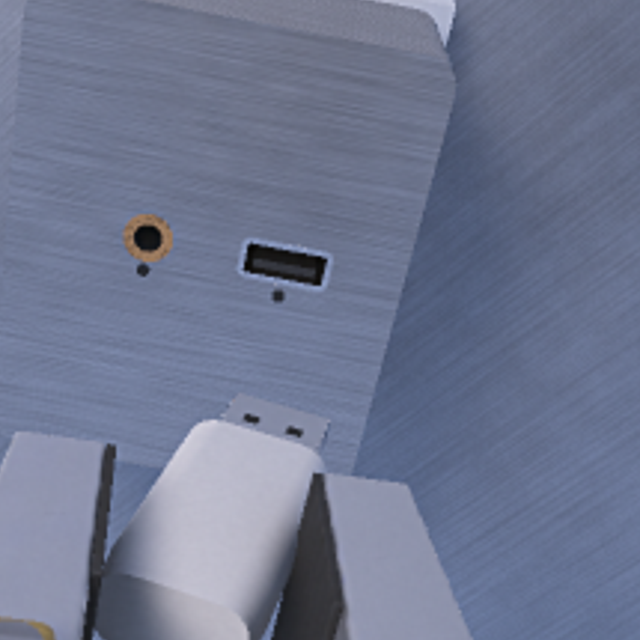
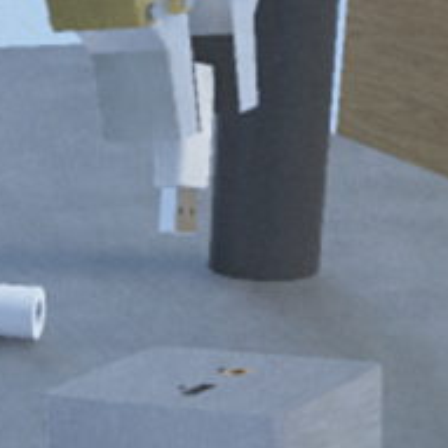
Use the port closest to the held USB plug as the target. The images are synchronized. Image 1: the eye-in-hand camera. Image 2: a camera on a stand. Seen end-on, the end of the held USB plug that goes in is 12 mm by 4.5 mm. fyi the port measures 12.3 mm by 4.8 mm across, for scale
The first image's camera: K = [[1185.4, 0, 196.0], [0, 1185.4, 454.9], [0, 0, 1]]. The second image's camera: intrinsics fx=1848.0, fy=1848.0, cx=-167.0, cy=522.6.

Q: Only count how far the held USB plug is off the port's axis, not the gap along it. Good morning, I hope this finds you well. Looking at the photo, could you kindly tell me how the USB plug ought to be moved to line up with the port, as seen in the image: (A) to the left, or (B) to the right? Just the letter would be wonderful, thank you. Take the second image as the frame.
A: B

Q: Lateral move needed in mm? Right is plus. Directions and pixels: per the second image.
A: 3.6 mm

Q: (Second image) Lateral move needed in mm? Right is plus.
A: 3.6 mm

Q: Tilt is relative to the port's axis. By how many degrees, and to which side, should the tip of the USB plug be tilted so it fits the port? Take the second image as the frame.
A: 6° to the right

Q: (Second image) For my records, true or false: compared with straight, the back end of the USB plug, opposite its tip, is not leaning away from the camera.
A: False

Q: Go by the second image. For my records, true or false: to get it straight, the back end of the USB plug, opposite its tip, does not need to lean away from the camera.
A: True

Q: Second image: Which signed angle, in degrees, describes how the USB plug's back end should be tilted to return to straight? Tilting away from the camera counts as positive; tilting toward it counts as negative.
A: -10°
